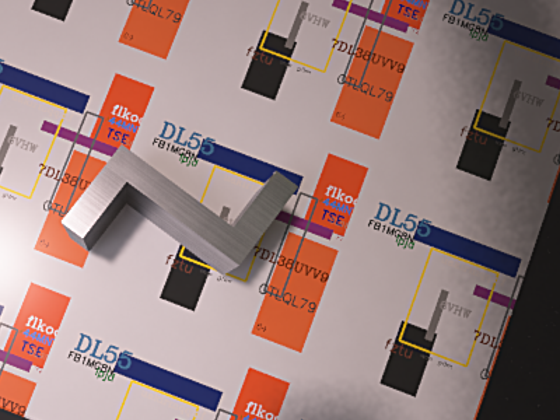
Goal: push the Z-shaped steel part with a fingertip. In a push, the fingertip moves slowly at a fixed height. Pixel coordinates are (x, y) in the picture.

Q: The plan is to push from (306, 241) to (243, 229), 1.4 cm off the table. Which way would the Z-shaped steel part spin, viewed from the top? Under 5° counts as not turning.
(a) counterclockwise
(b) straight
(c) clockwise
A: b

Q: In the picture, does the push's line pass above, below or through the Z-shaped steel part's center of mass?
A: Through it
